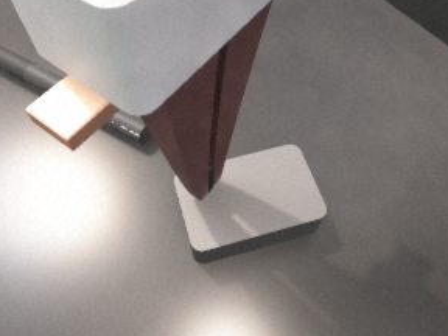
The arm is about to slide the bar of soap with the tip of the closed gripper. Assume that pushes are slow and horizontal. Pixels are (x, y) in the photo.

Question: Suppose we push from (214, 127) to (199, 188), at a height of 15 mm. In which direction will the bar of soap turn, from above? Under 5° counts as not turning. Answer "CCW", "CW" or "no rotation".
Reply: CCW
